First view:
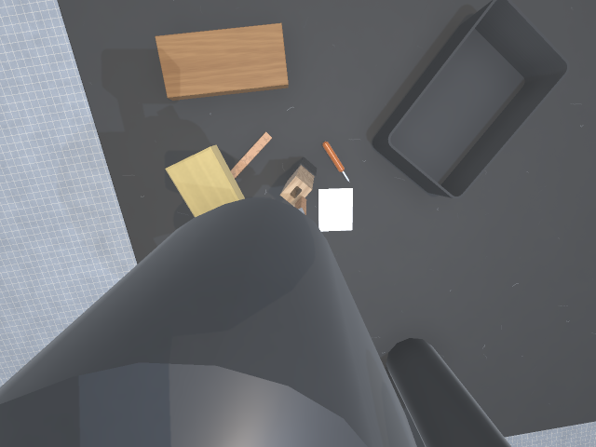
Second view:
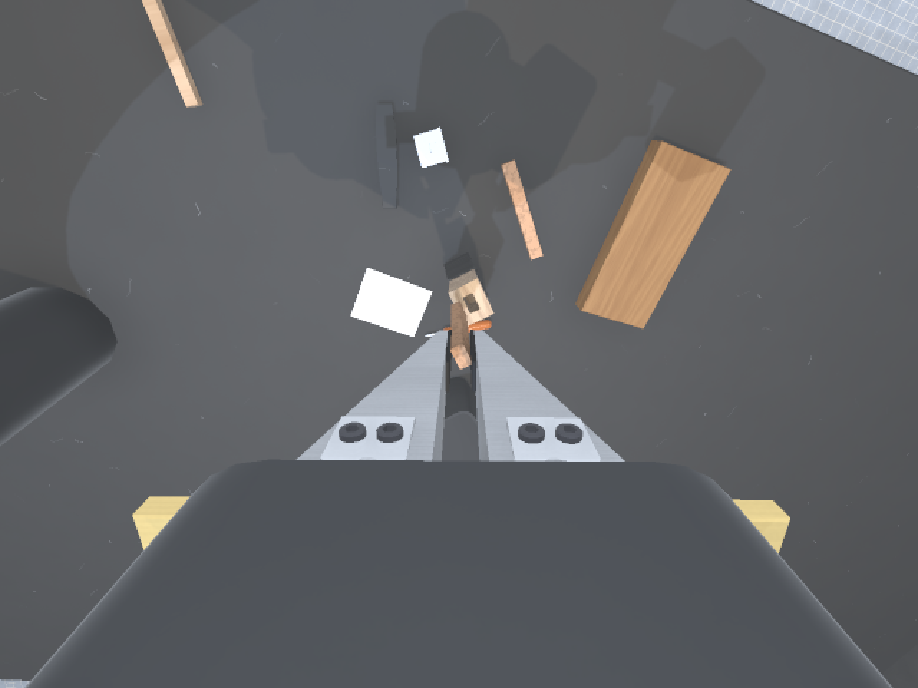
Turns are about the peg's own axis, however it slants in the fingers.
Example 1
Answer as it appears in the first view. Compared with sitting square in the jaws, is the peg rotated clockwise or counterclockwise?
Counterclockwise
